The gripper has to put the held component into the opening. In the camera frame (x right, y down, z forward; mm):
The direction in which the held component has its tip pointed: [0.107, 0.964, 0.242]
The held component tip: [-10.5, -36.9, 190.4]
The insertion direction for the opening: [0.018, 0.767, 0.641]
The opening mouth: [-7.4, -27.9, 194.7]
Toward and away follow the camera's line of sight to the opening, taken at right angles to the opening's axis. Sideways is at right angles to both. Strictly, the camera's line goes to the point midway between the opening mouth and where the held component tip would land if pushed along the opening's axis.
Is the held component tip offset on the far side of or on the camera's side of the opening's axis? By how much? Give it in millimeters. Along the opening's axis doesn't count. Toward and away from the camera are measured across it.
far side, 2.6 mm

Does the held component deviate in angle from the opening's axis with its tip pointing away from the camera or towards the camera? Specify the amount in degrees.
towards, 26°

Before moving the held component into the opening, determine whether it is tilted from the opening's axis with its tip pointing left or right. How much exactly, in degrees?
right, 4°

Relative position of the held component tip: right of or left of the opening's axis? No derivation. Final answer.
left
